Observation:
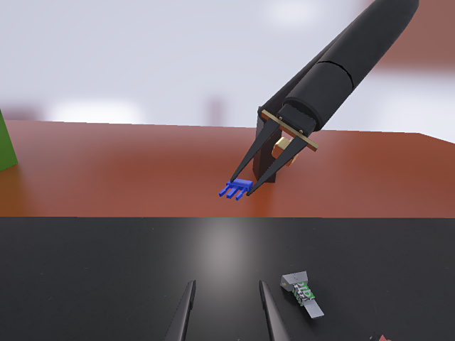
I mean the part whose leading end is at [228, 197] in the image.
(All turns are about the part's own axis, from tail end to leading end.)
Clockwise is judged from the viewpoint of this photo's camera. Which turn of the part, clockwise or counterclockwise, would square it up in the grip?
clockwise
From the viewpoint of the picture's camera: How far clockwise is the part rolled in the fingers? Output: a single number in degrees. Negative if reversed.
-29
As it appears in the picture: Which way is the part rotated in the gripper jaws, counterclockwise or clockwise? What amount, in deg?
29 degrees counterclockwise
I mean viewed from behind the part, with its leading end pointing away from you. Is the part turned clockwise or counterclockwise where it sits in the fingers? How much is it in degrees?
29 degrees clockwise
